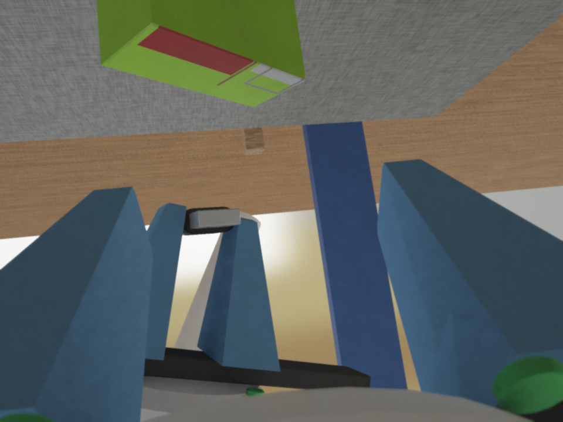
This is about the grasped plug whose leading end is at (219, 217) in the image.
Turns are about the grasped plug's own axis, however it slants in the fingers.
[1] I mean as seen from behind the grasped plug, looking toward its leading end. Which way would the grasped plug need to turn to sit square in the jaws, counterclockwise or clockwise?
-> Counterclockwise
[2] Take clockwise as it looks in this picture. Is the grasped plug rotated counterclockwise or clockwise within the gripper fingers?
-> Counterclockwise
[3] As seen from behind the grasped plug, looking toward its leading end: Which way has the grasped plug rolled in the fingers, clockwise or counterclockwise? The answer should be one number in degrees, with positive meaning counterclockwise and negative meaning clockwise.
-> -15
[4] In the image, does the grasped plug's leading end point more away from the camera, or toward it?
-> Toward
